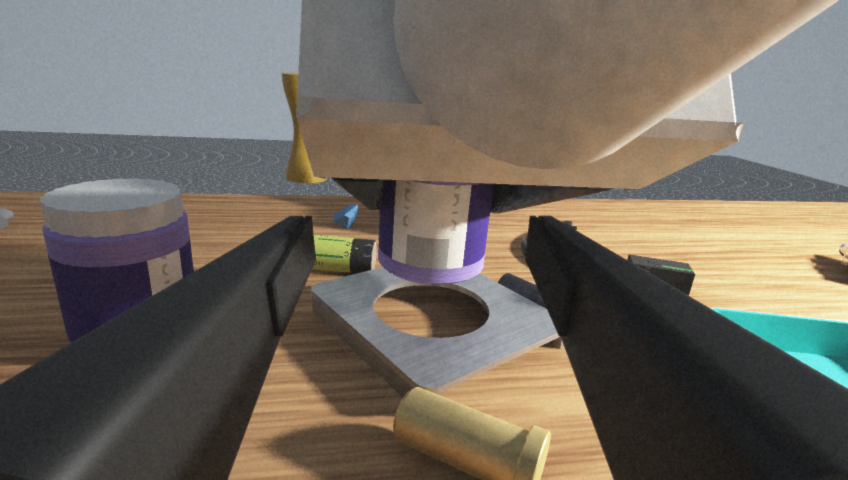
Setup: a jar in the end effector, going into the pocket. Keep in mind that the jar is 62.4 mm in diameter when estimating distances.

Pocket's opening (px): [431, 305]
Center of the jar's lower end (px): [430, 262]
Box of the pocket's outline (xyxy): [373, 280, 488, 337]
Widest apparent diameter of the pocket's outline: 117 px
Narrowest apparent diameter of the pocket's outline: 57 px
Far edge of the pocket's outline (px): [433, 280]
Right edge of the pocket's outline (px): [489, 310]
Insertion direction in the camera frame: [-0.07, 0.93, 0.36]
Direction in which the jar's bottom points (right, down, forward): [-0.07, 0.93, 0.37]
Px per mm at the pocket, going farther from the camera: 0.8
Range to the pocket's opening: 28.8 cm
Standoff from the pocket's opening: 24.3 mm
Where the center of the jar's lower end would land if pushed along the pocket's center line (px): [427, 298]
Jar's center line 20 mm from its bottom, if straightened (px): [432, 230]
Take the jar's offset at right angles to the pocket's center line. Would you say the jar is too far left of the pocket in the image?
Yes
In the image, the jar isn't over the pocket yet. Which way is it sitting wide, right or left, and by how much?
Left, 2.6 mm
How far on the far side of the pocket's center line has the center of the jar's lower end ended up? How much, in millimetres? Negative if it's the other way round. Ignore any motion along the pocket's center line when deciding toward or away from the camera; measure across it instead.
8.6
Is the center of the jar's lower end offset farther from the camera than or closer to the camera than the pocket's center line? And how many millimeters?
8.6 mm farther
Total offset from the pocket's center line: 9.0 mm
